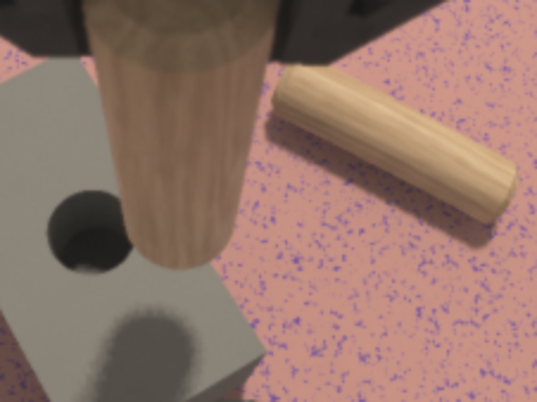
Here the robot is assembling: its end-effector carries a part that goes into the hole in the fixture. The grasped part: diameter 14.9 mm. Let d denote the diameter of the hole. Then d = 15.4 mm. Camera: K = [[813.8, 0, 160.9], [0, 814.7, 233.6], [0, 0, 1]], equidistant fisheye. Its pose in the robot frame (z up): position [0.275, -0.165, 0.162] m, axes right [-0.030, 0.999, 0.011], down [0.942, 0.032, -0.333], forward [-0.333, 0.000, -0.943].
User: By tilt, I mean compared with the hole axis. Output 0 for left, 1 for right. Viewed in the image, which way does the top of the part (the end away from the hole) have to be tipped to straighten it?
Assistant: 1

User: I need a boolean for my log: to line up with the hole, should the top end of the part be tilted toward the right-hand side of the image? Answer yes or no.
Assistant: yes

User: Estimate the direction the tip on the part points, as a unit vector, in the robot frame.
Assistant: [-0.03, 0.03, -1.00]

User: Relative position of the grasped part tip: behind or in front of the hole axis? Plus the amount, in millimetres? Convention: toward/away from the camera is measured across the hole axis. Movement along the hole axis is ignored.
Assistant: in front, 8.7 mm

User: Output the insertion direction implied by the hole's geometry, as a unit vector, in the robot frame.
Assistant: [0.00, 0.00, -1.00]

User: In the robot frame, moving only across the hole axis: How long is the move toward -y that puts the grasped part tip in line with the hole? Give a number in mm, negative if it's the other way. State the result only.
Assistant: 14.4

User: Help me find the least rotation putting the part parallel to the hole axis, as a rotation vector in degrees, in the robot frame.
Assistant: [-2, -2, 0]

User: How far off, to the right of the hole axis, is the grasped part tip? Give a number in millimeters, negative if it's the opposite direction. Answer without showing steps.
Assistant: 13.5

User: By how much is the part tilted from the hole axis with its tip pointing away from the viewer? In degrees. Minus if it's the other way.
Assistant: 1

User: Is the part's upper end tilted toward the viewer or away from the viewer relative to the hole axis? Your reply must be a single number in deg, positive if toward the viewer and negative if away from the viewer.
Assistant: 1

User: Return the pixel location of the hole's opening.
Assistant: (91, 231)

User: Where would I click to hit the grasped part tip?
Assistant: (180, 221)

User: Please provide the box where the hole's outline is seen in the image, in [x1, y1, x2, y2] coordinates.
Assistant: [46, 190, 136, 274]

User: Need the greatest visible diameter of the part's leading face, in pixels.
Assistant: 80 px

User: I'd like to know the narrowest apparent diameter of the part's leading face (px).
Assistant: 75 px

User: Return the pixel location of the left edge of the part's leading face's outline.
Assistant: (140, 224)

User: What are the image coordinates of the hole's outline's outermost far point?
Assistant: (89, 189)

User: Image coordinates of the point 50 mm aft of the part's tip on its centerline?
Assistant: (180, 19)

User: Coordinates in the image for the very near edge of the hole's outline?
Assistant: (94, 274)

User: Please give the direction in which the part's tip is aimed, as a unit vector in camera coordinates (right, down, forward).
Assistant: [0.02, 0.31, 0.95]

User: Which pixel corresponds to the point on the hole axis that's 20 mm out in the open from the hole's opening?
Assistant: (82, 185)

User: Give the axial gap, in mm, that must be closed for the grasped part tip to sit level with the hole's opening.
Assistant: 25.9 mm

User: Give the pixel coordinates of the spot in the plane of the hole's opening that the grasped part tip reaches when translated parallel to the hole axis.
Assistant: (175, 275)

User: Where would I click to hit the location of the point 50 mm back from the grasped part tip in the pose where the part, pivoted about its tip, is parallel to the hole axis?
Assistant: (199, 6)
